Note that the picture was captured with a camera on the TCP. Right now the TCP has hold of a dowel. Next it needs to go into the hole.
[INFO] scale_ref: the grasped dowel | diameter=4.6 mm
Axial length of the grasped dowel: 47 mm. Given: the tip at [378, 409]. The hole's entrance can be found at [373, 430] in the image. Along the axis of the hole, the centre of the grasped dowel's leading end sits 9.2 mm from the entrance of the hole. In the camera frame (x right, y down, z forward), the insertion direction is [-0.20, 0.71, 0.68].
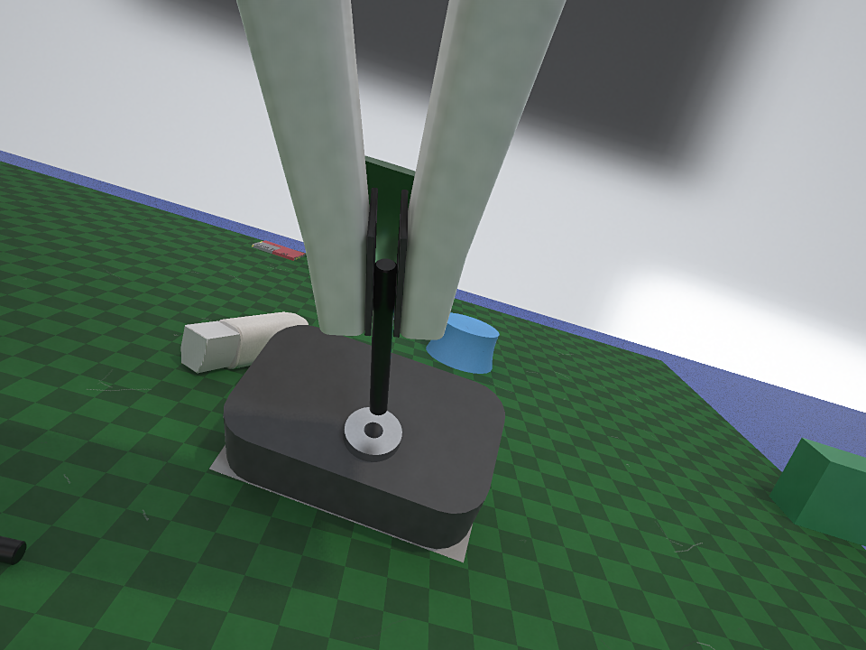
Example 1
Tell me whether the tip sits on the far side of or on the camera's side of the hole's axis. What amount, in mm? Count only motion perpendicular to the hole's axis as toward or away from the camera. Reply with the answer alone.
0 mm
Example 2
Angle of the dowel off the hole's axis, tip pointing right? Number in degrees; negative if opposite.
+6
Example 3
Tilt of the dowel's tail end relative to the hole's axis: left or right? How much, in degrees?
Left, 6°
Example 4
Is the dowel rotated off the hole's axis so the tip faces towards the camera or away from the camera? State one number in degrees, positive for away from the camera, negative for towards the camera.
+1
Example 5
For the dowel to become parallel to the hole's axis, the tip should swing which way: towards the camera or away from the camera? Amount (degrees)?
Towards, 1°
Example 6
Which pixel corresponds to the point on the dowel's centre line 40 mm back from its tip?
[384, 289]
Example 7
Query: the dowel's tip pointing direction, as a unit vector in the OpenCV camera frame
[-0.09, 0.72, 0.69]
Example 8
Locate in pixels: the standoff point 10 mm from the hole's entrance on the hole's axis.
[378, 407]
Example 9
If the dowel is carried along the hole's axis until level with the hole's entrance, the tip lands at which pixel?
[373, 430]
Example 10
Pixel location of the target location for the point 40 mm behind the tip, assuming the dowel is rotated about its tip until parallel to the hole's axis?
[404, 291]
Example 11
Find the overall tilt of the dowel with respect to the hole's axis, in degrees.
6°
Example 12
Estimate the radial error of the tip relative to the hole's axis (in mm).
0 mm
